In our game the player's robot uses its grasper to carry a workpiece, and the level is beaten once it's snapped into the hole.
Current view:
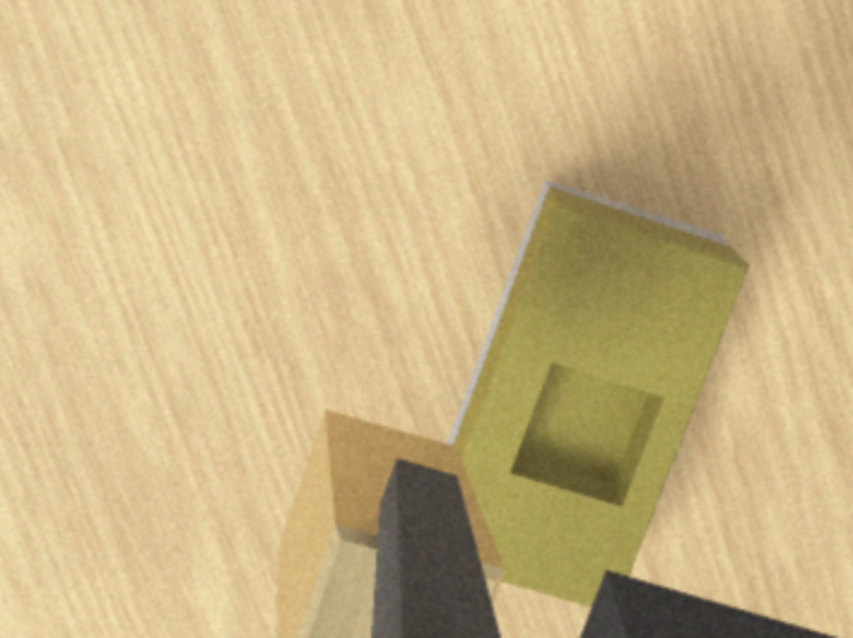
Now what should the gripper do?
Swing the workpiece's back end 7° to the left and 7° away from the viewer, pivoting on its leading end. Move the workpiece 37.6 mm to the right and 23.0 mm away from the viewer. Then slide it straight in.
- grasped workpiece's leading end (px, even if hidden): (368, 493)
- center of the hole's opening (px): (587, 435)
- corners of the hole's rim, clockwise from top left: (551, 362), (664, 397), (622, 507), (509, 473)
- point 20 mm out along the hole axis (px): (608, 496)
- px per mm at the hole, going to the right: 5.2
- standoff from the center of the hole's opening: 42.5 mm
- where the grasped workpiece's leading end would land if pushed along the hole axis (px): (372, 361)
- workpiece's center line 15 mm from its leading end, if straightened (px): (365, 559)
